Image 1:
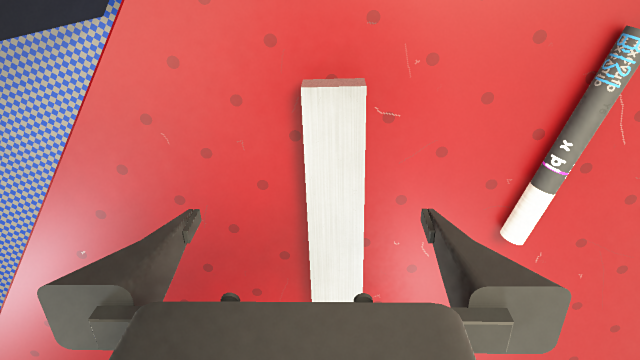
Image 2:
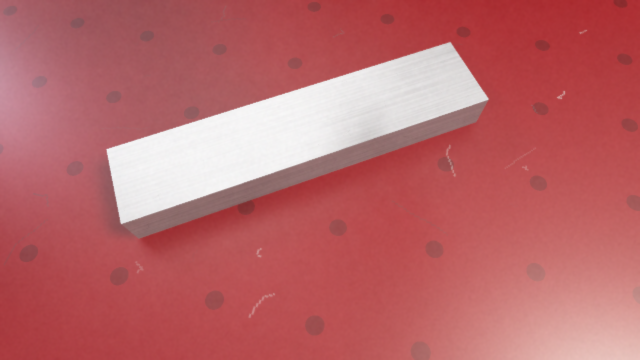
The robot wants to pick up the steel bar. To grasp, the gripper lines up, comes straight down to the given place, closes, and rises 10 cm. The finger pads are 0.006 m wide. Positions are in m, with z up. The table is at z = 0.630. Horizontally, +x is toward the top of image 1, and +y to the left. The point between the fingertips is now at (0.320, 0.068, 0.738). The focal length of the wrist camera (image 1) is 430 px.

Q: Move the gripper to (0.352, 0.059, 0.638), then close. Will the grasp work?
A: No.
